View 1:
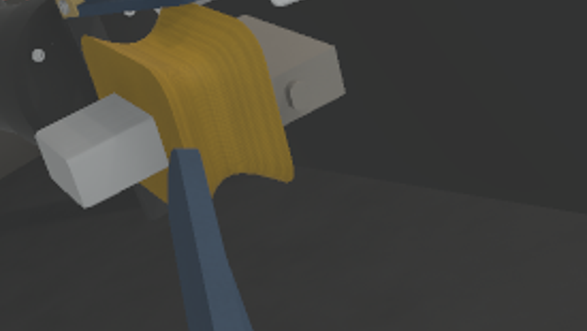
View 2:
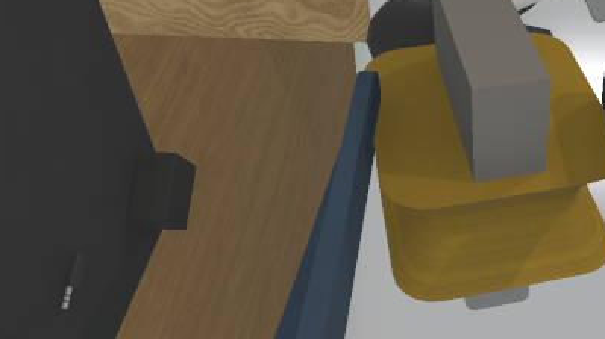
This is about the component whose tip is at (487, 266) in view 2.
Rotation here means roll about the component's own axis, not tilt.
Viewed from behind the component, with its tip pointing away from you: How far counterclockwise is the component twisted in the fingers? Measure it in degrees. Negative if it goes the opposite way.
13
